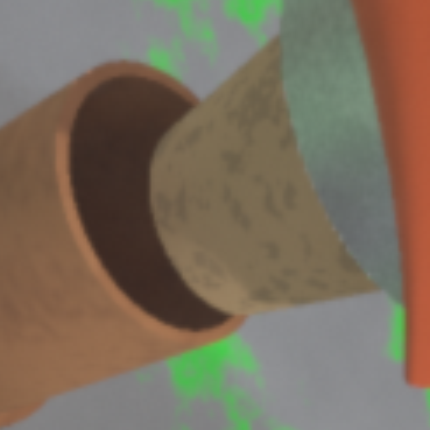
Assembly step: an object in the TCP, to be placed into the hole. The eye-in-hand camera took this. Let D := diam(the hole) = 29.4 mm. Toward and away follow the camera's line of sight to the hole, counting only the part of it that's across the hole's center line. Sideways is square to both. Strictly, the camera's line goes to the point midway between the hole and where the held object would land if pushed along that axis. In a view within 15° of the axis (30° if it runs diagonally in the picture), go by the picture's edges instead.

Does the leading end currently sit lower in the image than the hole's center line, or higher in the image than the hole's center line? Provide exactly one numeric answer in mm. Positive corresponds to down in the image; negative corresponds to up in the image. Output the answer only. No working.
3.8
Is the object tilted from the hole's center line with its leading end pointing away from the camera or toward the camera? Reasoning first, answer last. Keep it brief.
If it were straight, the object would be seen about 50° from end-on
It's seen about 49° from end-on
Its rear end leans 50 - 49 = 1° toward the camera, so its leading end points away from the camera
Answer: away
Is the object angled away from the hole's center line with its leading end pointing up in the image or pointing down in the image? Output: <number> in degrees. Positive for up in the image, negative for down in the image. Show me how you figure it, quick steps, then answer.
Leading end at [225, 219]
20 mm back along its center line: [348, 160]
If it were straight, that would be at [353, 163]
The difference has a component of 5.0 px up in the image
At about 9.77 px/mm, that's 5.0 / 9.77 = 0.5 mm
Its rear end leans asin(0.5 / 20) = 1° that way, so its leading end points down in the image
Answer: -1
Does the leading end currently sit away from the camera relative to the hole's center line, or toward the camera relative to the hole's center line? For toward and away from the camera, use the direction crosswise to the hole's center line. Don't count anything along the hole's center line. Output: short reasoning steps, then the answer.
Leading end at [225, 219], hole at [171, 206]
Gap along the axis ≈ 1.5 mm
Pushed straight in, it lands at [216, 223]
Its miss has a component of 35.1 px away from the camera
Scale that way ≈ 5.41 px/mm
Offset = 35.1 / 5.41 = 6.5 mm
Answer: away
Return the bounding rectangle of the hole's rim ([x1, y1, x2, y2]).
[68, 76, 256, 331]
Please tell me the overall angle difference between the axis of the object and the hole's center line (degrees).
2
